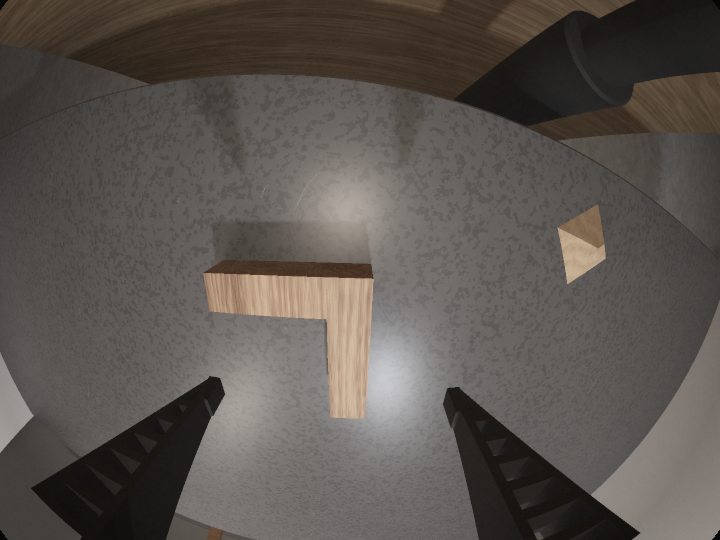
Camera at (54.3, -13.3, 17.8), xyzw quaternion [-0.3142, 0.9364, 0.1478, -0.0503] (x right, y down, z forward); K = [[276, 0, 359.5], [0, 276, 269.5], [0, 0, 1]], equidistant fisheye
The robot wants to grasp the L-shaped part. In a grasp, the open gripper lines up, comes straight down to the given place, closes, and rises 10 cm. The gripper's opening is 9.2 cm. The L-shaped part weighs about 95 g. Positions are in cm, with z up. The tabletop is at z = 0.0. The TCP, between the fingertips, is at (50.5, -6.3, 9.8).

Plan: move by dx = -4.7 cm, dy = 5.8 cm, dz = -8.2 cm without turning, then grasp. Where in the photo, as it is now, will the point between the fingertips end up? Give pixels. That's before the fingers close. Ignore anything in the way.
(347, 392)

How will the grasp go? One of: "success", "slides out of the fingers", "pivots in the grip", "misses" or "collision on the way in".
success

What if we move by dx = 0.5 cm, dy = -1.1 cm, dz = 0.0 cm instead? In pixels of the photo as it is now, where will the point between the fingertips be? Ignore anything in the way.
(334, 375)

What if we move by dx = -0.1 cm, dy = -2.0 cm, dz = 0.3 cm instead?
(363, 373)
